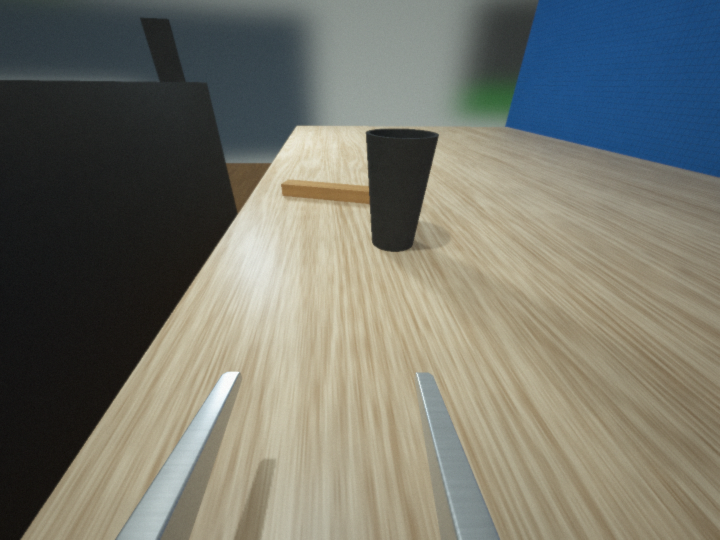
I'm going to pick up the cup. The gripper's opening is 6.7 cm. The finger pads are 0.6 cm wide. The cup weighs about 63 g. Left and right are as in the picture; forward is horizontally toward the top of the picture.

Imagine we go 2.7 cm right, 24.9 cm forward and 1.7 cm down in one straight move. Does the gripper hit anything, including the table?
Yes
